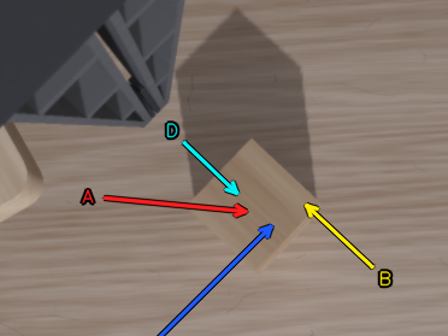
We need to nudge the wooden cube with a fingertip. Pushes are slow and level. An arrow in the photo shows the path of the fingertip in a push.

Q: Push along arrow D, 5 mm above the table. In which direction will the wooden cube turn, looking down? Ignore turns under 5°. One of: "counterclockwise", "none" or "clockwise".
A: none
